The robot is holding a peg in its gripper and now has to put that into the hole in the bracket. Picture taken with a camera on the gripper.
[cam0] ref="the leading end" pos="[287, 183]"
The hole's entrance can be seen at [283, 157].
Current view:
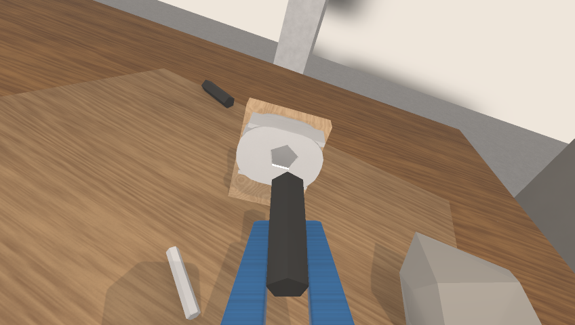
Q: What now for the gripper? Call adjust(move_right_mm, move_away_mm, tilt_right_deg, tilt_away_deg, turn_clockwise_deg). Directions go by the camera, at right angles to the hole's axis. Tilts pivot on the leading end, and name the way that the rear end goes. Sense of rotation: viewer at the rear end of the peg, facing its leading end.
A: adjust(-3.6, 6.8, -3, -7, 15)
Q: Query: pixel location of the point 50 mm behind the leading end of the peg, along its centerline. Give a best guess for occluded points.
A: [287, 279]
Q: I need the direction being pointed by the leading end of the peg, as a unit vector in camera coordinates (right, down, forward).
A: [0.00, -0.66, 0.75]
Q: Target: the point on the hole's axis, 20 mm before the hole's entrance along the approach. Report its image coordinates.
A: [281, 176]
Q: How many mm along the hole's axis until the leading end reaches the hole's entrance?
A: 34 mm
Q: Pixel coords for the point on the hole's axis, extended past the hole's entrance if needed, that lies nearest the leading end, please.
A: [279, 192]
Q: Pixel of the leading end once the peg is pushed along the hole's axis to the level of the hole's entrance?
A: [289, 148]
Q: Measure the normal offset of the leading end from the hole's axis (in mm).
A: 8 mm
